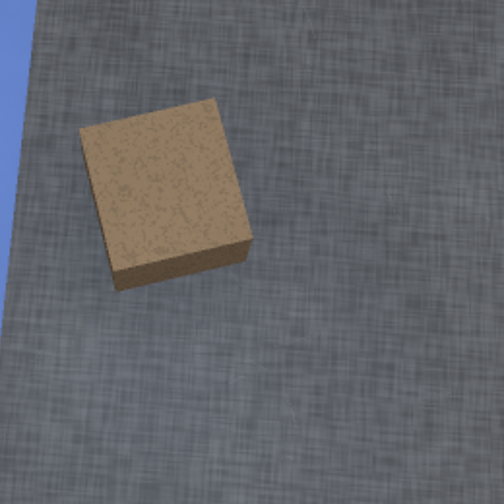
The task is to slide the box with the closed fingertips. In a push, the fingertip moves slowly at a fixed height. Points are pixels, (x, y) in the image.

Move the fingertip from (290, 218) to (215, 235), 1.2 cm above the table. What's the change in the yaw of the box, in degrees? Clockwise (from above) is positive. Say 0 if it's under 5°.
21
